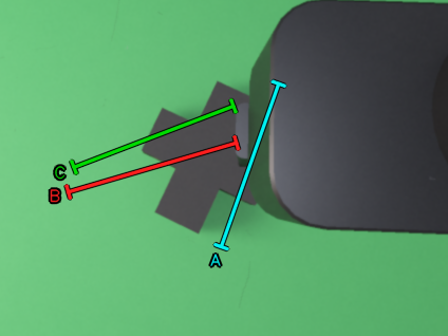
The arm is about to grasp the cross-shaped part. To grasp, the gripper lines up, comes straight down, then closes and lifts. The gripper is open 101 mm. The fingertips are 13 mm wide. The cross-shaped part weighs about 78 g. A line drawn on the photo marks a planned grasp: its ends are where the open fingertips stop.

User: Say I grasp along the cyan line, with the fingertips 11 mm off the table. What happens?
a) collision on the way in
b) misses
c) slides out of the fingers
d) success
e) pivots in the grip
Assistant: d
